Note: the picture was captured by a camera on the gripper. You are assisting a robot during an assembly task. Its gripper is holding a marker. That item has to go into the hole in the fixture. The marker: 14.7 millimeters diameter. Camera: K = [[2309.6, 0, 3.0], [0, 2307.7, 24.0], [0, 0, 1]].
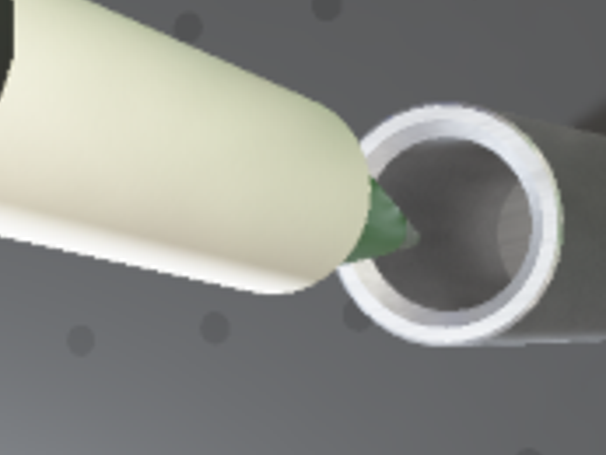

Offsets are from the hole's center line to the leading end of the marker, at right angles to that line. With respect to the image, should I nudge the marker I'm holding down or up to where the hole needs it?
up
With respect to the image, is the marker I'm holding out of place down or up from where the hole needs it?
down
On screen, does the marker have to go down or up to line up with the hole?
Up
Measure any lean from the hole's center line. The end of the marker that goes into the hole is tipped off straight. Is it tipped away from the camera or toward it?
away
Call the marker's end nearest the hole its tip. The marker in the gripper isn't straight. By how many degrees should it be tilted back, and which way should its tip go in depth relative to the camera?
2°, tip toward the camera
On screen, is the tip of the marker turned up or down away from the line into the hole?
down
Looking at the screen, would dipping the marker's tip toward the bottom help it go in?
No
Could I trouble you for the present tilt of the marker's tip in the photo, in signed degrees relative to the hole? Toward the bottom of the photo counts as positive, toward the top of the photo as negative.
+4°
